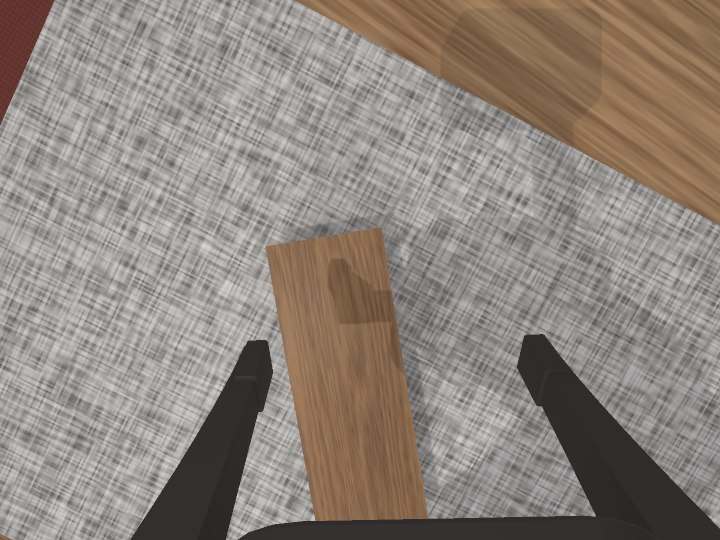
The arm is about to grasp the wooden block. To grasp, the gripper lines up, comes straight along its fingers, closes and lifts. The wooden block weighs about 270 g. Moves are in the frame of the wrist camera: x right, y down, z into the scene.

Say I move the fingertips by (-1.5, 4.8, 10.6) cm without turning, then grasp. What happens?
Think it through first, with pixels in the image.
Open fingertips: (286, 397) and (418, 394)
Their height above the table: 2.4 cm
Way in: clear.
The fingers overlap it by 2.2 cm from their tips.
Width at the pads: 6.3 cm
Once gripped, the pads press on it about 10° from head-on.
Weight: about 270 g
Center of mass: (351, 383)
The pads can hold that.
Answer: It's held firmly, and lifts cleanly.

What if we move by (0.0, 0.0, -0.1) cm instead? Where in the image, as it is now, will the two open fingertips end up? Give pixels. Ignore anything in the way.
(269, 357) and (521, 352)

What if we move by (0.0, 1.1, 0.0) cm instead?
(272, 391) and (521, 386)

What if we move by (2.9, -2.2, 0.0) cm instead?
(365, 285) and (614, 280)

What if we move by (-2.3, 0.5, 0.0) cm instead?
(197, 372) and (445, 367)

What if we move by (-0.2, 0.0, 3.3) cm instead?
(284, 338) and (480, 333)

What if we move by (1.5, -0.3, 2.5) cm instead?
(326, 332) and (533, 328)

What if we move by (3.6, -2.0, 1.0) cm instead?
(385, 290) and (614, 285)

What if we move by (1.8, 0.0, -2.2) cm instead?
(323, 375) and (627, 369)
